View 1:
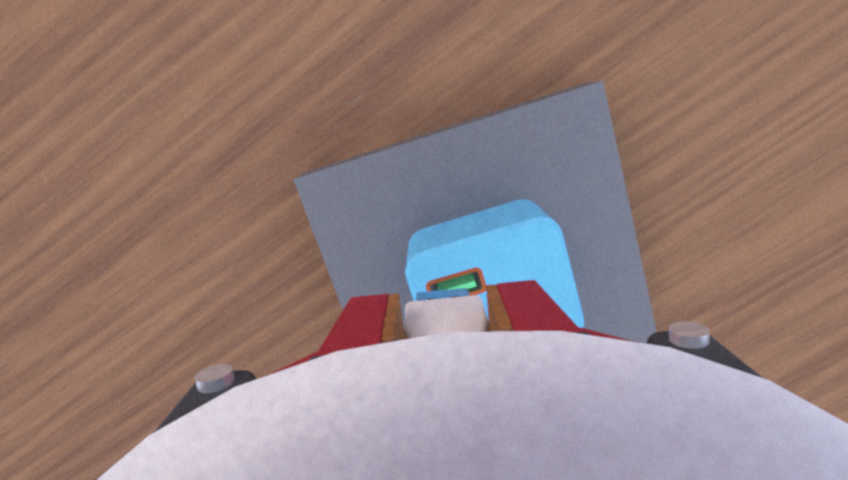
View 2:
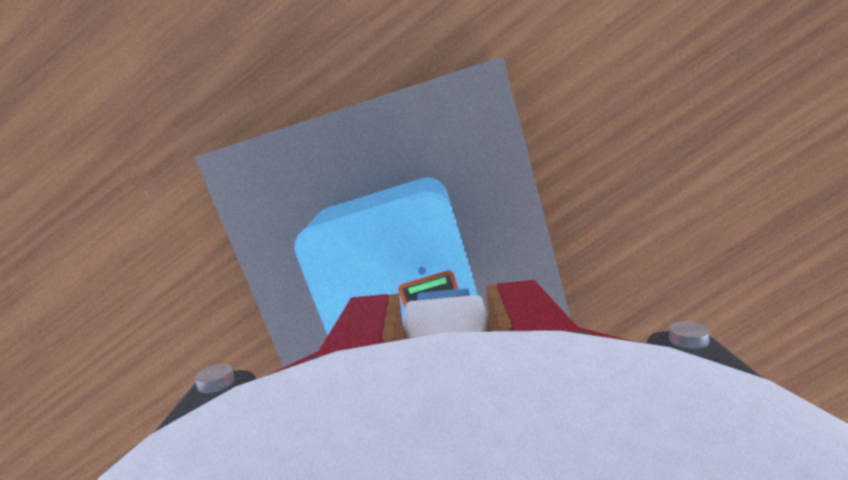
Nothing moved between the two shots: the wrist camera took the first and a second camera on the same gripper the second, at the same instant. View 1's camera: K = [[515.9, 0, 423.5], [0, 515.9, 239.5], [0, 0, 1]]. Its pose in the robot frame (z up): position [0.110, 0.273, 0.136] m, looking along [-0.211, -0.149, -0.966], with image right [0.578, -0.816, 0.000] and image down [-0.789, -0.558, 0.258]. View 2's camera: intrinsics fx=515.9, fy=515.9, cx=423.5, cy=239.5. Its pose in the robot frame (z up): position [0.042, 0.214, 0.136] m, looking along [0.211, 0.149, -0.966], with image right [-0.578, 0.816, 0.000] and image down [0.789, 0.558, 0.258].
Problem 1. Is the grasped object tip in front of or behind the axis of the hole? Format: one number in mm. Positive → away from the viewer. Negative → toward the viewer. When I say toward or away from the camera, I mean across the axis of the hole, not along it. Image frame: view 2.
-0.1

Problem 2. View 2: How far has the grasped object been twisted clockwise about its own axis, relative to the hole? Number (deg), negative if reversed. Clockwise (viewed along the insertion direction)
+12

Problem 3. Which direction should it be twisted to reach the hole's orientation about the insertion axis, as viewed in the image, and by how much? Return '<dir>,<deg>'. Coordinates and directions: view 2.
counterclockwise,12
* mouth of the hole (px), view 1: (456, 286)
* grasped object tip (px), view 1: (442, 298)
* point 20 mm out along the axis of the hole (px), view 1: (461, 319)
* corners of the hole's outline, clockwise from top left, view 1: (429, 284), (477, 270), (483, 288), (435, 302)
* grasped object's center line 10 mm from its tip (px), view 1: (444, 315)
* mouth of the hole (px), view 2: (428, 289)
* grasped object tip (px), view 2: (443, 299)
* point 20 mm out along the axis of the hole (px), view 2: (429, 323)
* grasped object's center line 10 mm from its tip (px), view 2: (445, 315)
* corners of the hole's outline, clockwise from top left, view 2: (401, 287), (449, 273), (455, 291), (407, 305)
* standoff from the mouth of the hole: 7.1 mm
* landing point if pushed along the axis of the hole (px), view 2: (442, 288)
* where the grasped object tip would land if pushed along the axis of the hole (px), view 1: (441, 288)
